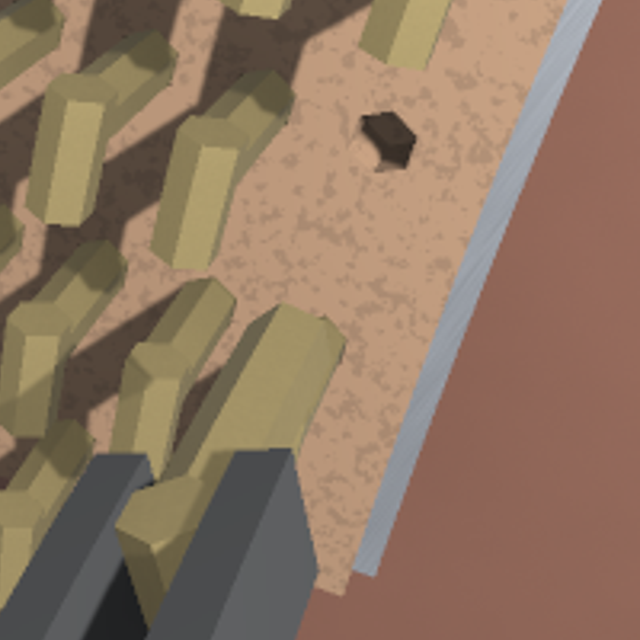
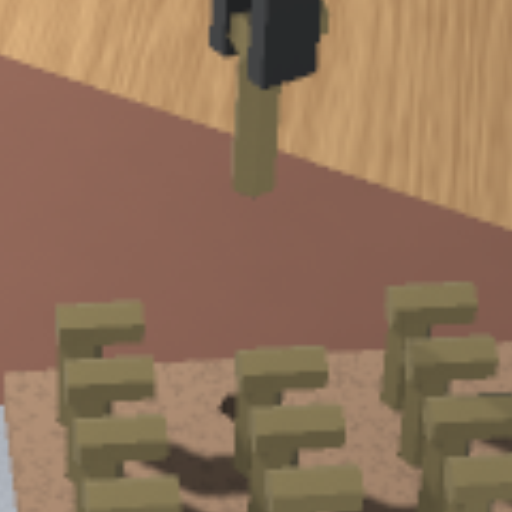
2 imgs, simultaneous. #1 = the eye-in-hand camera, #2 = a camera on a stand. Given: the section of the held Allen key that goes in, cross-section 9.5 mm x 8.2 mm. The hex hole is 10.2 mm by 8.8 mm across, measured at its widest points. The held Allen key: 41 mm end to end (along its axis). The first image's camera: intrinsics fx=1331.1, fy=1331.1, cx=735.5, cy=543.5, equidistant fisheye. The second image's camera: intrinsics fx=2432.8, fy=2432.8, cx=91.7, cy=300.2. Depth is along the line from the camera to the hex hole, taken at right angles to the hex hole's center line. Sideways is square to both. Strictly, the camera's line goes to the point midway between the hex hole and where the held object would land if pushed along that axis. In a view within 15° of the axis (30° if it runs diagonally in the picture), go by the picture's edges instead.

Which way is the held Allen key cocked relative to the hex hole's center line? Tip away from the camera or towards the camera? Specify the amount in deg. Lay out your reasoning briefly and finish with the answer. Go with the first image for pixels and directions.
If it were straight, the held Allen key would be seen about 33° from end-on
It's seen about 33° from end-on
Its back end leans 33 - 33 = 0°
So: 0°

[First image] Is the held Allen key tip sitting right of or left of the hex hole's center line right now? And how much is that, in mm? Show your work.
Tip at (291, 339), hex hole at (382, 142)
Gap along the axis ≈ 56.1 mm
Pushed straight in, it lands at (397, 147)
Its miss has a component of 15.4 px right
Scale that way ≈ 7.0 px/mm
Offset = 15.4 / 7.0 = 2.2 mm
So: right, 2.2 mm
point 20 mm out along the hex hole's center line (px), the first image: (349, 197)
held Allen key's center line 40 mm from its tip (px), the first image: (169, 583)
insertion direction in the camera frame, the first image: [-0.02, -0.61, 0.79]
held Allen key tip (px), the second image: (252, 186)
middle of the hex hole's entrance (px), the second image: (241, 407)
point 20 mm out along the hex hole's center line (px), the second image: (246, 334)
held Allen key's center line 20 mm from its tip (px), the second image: (257, 101)
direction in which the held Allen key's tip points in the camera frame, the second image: [-0.01, 0.79, 0.61]
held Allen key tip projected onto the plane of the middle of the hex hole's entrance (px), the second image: (239, 400)
